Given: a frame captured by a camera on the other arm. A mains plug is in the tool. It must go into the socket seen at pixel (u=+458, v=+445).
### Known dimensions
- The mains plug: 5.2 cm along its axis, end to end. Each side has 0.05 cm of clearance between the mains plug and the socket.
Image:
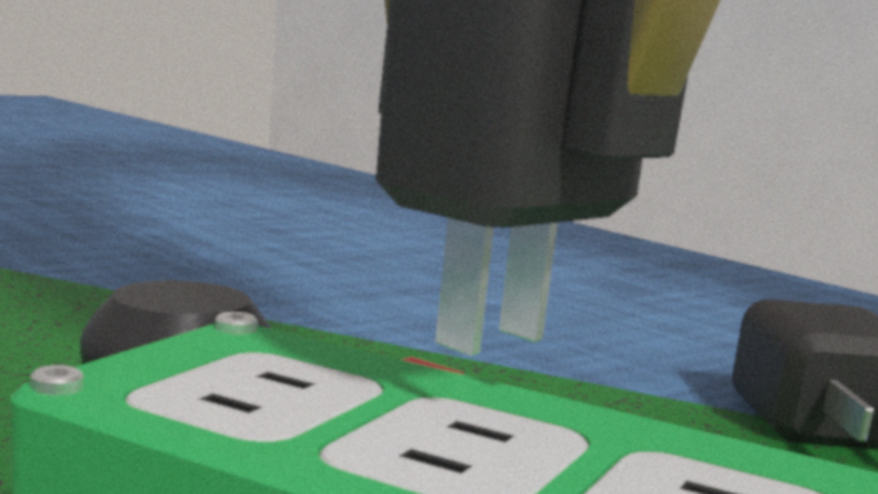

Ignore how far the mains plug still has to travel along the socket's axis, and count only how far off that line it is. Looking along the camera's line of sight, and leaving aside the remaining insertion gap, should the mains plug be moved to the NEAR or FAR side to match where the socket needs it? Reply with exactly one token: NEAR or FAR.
NEAR
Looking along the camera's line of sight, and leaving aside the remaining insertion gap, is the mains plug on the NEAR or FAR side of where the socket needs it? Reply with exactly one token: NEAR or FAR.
FAR
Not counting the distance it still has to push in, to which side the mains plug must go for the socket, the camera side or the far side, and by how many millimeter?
To the camera side, 16.0 mm.
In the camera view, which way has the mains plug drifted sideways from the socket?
To the right
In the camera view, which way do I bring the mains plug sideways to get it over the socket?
To the left
